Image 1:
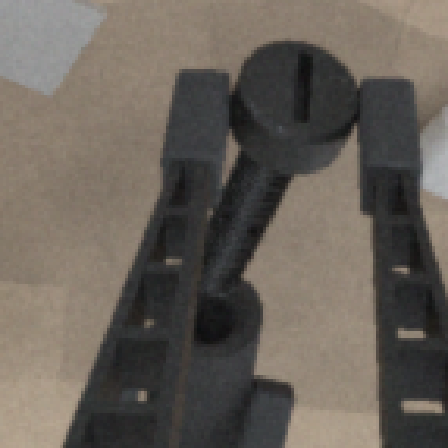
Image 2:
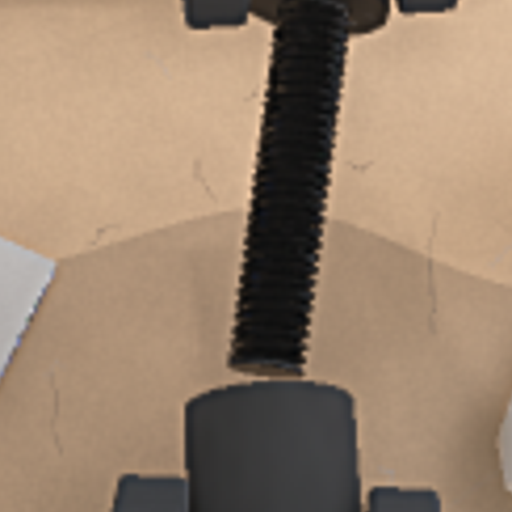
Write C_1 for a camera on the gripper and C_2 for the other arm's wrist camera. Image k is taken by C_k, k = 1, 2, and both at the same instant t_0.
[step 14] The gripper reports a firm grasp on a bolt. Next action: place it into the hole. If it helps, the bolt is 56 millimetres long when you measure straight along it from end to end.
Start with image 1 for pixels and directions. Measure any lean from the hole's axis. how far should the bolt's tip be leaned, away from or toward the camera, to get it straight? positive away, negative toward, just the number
-10°

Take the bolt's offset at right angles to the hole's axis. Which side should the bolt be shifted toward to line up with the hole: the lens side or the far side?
the lens side

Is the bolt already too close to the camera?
No

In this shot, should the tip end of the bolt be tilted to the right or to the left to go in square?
It should be tilted to the right.
